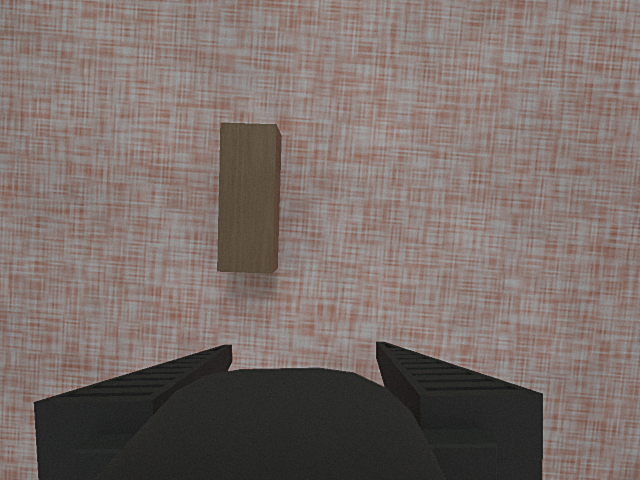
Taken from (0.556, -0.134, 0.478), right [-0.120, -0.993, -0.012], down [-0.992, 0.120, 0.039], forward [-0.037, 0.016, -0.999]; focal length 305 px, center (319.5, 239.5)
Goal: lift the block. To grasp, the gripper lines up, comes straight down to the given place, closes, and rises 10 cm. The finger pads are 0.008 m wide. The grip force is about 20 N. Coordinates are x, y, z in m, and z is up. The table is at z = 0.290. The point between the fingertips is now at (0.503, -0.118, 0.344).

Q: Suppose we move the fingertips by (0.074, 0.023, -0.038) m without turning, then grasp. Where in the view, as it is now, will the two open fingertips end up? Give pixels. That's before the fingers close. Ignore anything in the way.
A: (195, 201) and (308, 198)

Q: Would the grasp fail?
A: No
